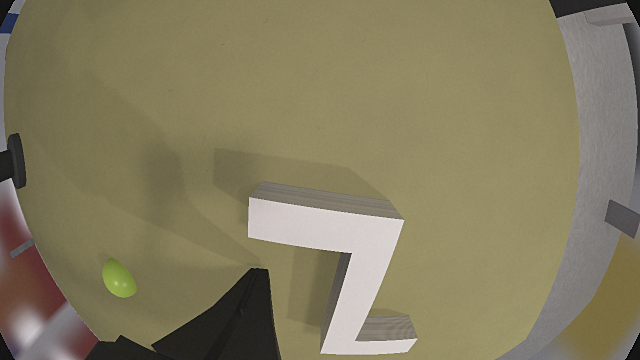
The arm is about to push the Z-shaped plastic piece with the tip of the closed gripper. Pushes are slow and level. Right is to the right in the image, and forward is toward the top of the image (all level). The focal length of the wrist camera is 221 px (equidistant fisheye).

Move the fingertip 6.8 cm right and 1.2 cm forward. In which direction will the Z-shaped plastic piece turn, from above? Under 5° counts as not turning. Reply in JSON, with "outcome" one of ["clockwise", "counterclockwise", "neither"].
{"outcome": "clockwise"}

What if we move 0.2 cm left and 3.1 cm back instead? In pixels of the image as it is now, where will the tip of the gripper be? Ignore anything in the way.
(264, 306)

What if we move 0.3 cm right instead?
(264, 272)

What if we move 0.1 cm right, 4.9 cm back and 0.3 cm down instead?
(272, 319)

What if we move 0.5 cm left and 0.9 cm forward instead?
(249, 258)

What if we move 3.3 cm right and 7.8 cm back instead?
(318, 345)
